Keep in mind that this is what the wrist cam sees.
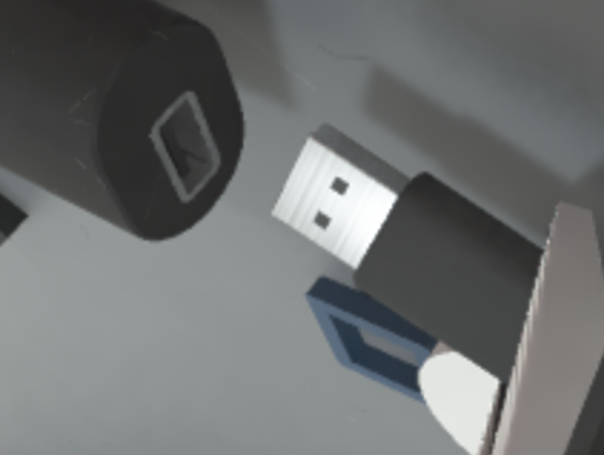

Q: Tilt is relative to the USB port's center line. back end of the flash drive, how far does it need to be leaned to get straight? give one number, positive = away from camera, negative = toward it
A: -14°
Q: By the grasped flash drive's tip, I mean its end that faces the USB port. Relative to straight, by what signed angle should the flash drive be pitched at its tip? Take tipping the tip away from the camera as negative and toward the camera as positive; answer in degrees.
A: -14°
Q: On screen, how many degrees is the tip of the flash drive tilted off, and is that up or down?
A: 8°, up
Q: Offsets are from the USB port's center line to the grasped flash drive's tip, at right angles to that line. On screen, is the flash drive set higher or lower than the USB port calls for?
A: higher
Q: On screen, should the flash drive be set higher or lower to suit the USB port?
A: lower
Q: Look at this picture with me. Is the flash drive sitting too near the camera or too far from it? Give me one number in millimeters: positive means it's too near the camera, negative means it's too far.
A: -1 mm
